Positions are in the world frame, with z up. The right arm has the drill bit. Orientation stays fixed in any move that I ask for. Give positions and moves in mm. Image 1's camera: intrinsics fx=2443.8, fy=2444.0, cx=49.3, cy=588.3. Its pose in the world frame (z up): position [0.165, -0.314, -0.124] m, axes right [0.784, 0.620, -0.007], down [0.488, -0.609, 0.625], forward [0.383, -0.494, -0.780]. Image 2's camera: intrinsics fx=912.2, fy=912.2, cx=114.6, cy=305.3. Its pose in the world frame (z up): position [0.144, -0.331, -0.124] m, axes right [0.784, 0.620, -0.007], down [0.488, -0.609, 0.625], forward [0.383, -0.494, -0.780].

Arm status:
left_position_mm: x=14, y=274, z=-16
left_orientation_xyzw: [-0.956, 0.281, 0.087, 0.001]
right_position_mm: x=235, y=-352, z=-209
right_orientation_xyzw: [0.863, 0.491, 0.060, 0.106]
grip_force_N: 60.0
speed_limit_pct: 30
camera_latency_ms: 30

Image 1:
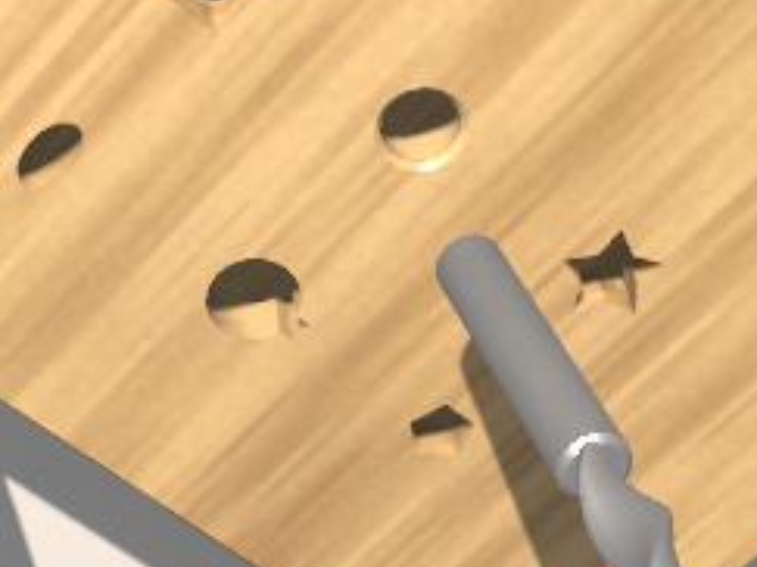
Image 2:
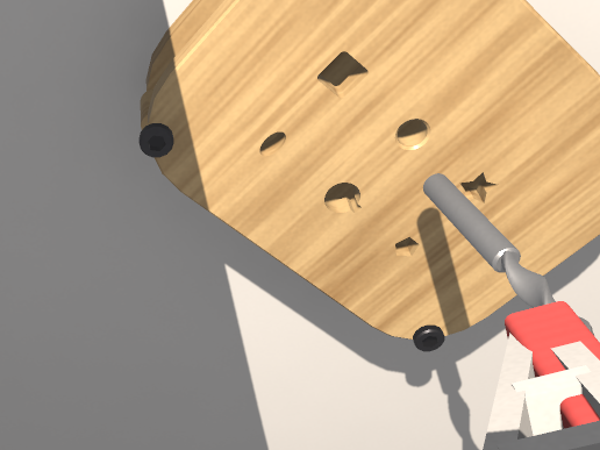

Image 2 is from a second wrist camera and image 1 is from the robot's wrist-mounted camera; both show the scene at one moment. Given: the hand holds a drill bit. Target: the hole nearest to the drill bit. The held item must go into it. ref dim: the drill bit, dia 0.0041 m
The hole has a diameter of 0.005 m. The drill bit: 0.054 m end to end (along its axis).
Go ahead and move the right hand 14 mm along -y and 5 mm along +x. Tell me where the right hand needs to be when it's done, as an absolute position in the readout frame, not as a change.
x=240, y=-366, z=-209
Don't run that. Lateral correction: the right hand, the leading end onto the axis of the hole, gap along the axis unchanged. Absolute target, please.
x=231, y=-350, z=-209
